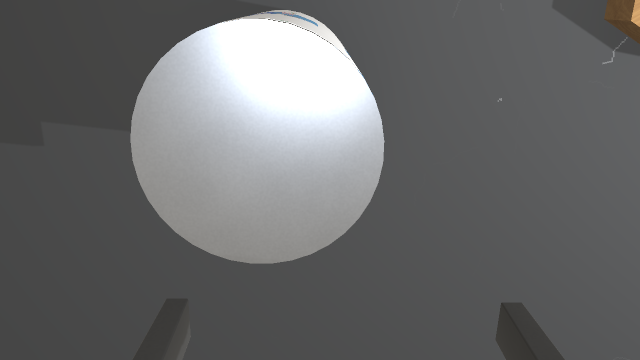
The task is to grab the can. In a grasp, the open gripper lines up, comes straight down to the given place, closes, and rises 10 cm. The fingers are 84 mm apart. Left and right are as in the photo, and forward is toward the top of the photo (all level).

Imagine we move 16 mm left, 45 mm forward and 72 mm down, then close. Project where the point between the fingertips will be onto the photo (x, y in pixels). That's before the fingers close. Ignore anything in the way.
(291, 106)

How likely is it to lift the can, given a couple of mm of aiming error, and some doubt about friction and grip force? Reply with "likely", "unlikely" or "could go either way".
likely

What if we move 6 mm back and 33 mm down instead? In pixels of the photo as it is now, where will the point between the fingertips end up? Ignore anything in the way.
(338, 277)

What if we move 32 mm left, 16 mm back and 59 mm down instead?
(253, 268)

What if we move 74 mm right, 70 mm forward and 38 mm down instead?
(588, 44)
